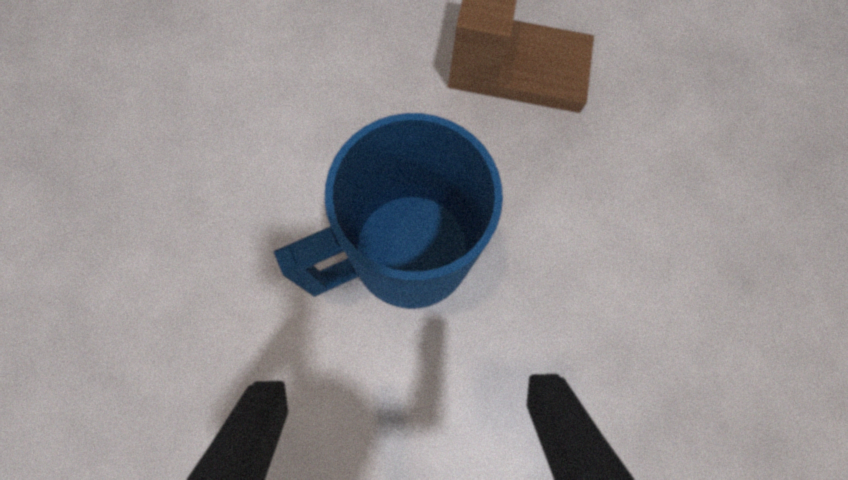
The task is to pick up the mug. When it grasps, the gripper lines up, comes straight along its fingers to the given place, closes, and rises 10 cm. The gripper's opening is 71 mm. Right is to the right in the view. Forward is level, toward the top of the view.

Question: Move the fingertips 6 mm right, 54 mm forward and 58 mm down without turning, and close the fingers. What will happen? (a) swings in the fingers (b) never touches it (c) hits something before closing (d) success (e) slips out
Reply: c

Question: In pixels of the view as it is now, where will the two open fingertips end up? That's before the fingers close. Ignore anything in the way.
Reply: (344, 261) and (500, 259)

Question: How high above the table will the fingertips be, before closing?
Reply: 82 mm

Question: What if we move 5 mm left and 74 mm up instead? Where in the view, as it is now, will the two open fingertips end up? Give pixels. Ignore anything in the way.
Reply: (105, 440) and (632, 424)

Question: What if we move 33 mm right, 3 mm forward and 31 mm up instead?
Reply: (396, 393) and (697, 385)

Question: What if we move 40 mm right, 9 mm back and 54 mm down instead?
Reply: (420, 410) and (591, 405)

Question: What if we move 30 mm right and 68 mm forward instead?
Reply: (395, 183) and (603, 182)

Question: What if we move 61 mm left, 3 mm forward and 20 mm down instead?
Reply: (119, 382) and (333, 376)

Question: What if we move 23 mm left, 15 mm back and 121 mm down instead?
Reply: (301, 409) and (431, 406)

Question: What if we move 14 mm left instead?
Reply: (240, 396) and (481, 390)
